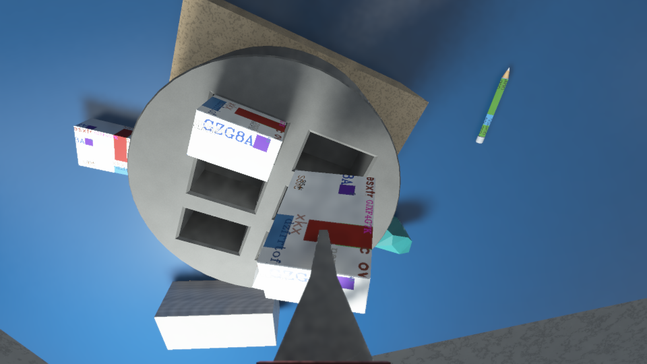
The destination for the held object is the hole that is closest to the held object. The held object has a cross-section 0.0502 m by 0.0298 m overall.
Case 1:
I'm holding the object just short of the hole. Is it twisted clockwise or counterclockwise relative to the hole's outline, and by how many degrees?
Counterclockwise, 23 degrees.
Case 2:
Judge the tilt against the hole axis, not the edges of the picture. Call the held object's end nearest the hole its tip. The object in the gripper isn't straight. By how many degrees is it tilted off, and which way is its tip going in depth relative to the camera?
7°, tip toward the camera
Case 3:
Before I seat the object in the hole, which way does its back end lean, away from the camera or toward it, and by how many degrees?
Away from the camera, by 7 degrees.
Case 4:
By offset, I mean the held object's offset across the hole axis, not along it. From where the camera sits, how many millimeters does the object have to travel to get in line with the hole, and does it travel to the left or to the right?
3.3 mm, to the right
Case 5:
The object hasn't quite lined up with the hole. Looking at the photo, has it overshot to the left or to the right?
It has overshot to the left.
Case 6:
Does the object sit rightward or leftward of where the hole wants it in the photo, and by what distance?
Leftward, 3.3 mm
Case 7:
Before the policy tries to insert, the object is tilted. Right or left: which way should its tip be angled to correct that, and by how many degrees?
Left, 14 degrees
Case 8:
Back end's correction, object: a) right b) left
a
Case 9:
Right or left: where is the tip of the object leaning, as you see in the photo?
right
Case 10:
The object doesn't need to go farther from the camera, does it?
No, it doesn't.
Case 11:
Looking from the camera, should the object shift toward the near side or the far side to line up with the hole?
Near side
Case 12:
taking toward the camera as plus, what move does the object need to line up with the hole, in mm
+3.3 mm
